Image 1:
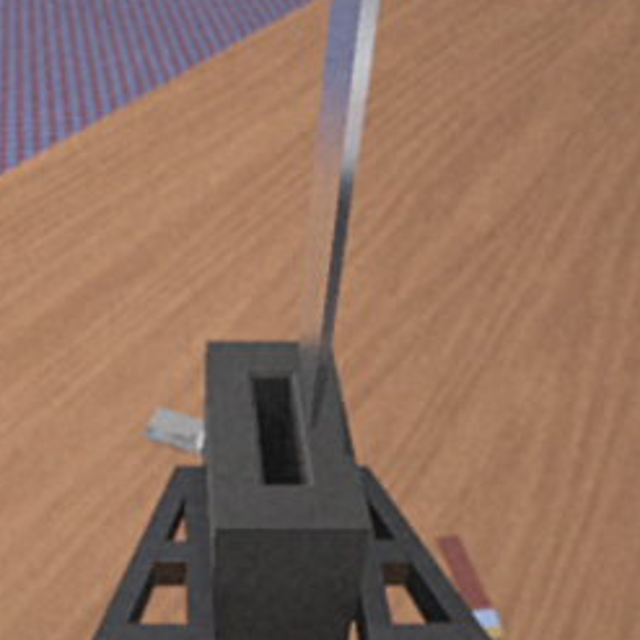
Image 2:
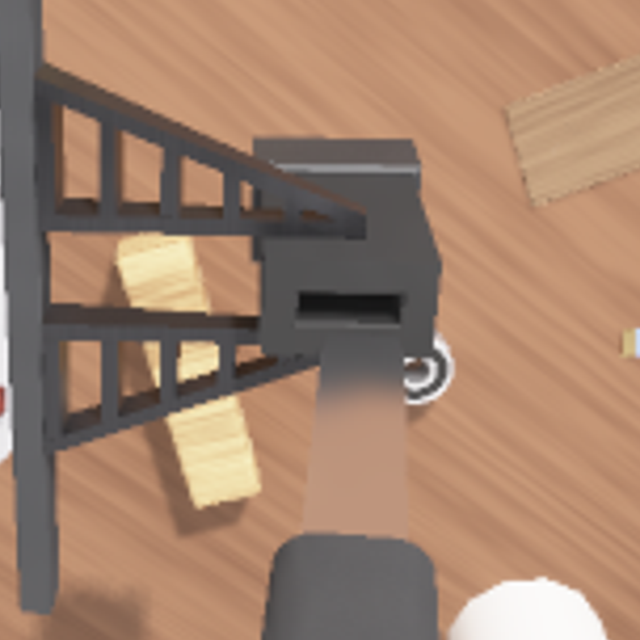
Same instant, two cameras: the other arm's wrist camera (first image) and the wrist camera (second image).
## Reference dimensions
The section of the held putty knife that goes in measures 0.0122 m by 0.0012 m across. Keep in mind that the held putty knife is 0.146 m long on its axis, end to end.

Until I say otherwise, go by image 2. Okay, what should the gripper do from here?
Swing the held putty knife's tail end 5 deg right and 2 deg away from the camera, pivoting on its tip. Shift the held putty knife 1.4 mm left and 3.5 mm toward the camera. Then guide it straight in.
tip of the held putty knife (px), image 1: (306, 389)
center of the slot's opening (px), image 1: (279, 424)
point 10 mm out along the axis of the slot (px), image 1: (285, 359)
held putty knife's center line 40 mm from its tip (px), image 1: (341, 90)
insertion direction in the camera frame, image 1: [0.00, 0.84, 0.54]
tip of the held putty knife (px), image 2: (363, 337)
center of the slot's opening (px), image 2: (349, 309)
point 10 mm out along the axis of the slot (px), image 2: (353, 335)
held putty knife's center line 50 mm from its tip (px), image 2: (356, 488)
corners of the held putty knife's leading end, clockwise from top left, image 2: (329, 333), (397, 337), (397, 341), (329, 337)
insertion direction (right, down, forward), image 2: [0.06, -0.48, 0.87]
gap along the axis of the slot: 3.2 mm
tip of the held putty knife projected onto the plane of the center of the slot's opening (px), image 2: (361, 329)
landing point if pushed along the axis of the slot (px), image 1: (304, 409)
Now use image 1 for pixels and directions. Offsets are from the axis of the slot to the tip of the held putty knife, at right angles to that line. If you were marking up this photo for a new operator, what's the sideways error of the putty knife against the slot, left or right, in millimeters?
Right, 2.6 mm
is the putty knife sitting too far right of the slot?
yes
